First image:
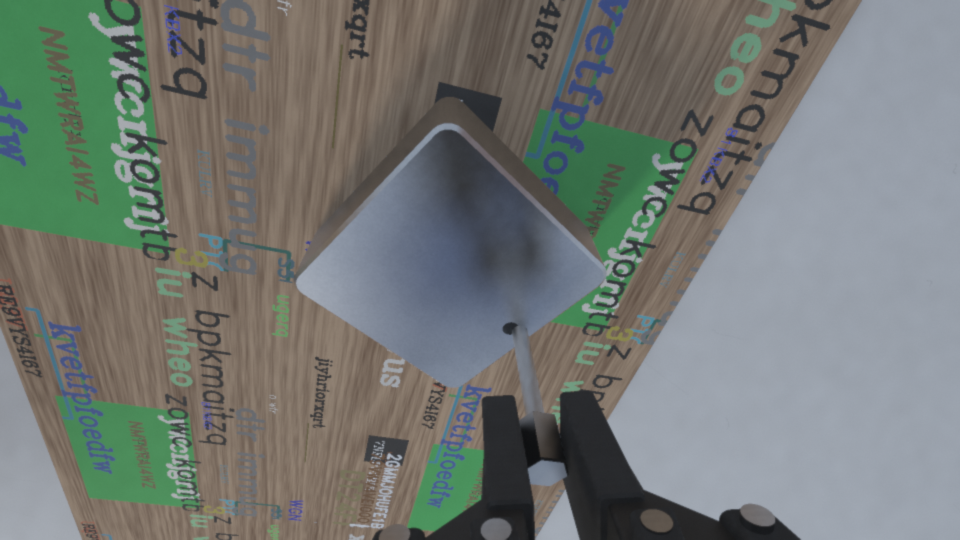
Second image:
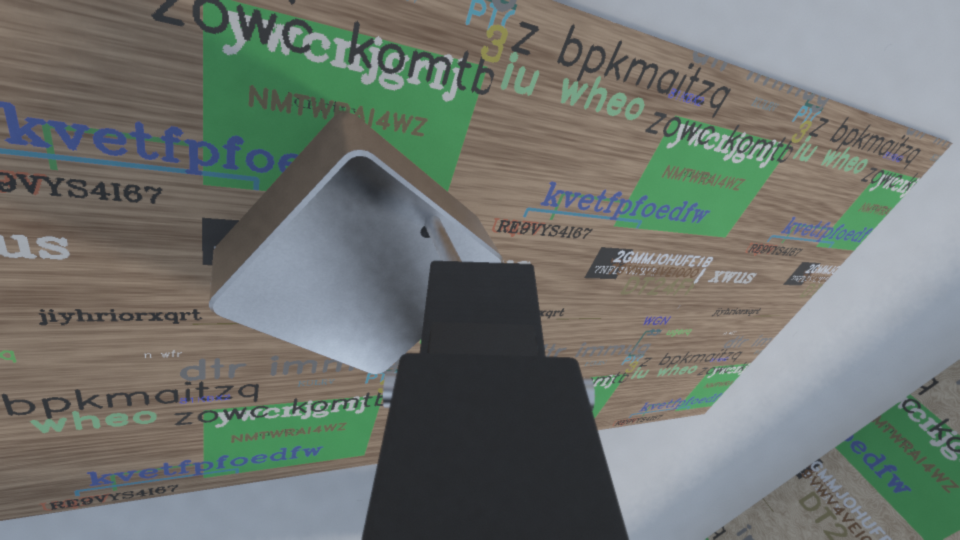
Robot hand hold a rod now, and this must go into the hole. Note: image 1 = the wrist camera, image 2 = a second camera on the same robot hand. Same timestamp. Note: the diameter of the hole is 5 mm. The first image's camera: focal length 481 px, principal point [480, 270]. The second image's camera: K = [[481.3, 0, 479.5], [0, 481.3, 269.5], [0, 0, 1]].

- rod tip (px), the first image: [519, 331]
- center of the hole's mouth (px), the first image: [510, 328]
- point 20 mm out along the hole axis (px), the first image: [517, 378]
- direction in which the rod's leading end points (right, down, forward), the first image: [-0.05, -0.56, 0.83]
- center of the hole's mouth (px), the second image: [428, 231]
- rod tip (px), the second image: [432, 222]
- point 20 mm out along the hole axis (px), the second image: [448, 274]
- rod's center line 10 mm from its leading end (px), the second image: [442, 242]
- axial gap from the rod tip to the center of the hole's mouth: 0.2 mm
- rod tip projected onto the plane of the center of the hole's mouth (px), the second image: [432, 222]
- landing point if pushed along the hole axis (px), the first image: [519, 331]

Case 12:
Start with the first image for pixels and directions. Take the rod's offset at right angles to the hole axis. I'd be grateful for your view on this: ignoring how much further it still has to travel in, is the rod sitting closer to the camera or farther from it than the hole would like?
farther

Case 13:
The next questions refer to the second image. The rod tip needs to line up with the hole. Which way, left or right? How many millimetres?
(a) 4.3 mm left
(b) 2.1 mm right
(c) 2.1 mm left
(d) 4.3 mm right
c

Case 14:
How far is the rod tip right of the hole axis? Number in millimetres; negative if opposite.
2.1

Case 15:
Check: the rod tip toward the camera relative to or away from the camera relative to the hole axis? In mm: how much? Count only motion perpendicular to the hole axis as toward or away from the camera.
2.2 mm toward

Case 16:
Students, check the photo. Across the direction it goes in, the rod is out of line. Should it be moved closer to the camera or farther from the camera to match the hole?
Farther
